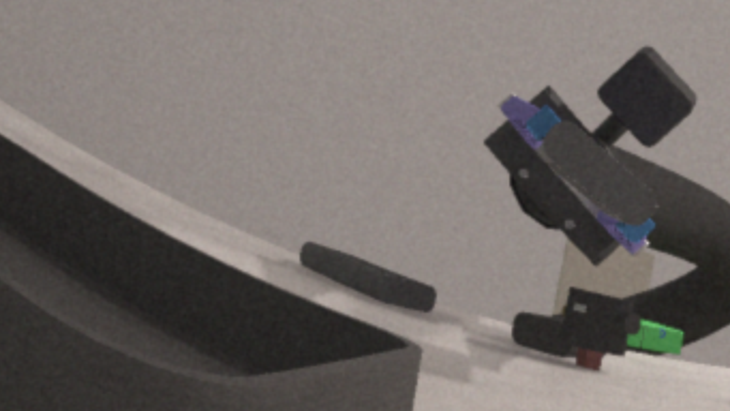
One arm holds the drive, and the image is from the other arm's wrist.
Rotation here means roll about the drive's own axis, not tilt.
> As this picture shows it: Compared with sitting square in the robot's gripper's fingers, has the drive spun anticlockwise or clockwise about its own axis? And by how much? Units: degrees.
anticlockwise, 7°
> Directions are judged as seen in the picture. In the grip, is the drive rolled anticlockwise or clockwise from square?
anticlockwise
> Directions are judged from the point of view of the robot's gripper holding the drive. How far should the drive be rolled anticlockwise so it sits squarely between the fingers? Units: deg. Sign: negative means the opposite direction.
7
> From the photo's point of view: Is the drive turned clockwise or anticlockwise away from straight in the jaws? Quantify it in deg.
anticlockwise, 7°
